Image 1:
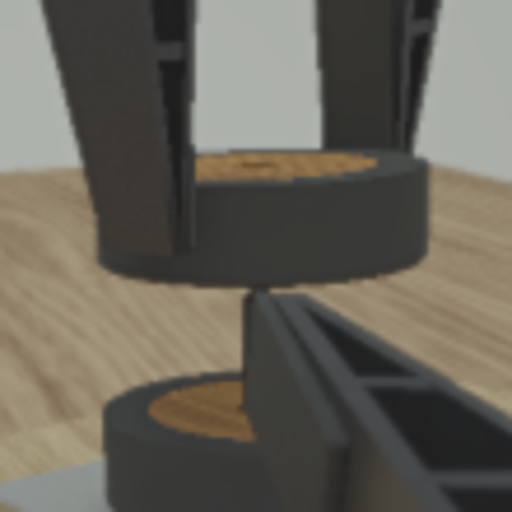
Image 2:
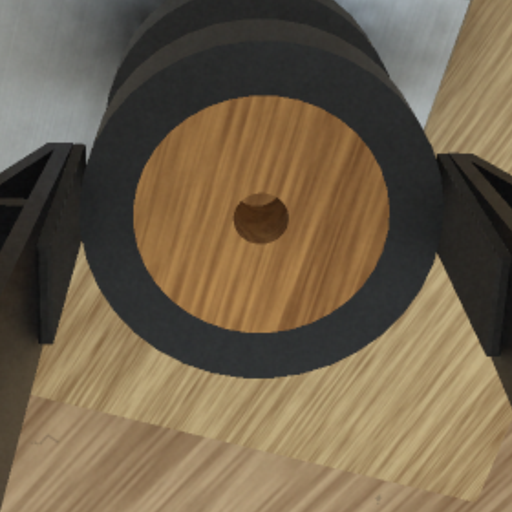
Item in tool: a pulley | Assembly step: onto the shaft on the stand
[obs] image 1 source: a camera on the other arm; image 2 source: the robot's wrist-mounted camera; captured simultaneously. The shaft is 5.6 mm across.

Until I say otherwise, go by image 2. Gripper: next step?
It's lined up and straight, so slide it straight on.
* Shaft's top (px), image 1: [259, 289]
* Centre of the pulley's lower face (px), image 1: [259, 259]
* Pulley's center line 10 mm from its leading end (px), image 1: [258, 191]
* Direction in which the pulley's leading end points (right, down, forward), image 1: [0.05, 0.98, 0.20]
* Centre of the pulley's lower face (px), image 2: [256, 182]
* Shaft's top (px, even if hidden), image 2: [255, 171]
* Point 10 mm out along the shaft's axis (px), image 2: [258, 195]
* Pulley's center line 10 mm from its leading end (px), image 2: [259, 208]
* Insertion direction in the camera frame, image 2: [0.01, -0.33, 0.94]
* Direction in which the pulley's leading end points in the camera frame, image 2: [0.01, -0.33, 0.94]
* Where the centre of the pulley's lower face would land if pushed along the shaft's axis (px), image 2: [255, 171]
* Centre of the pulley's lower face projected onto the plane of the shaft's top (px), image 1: [259, 289]
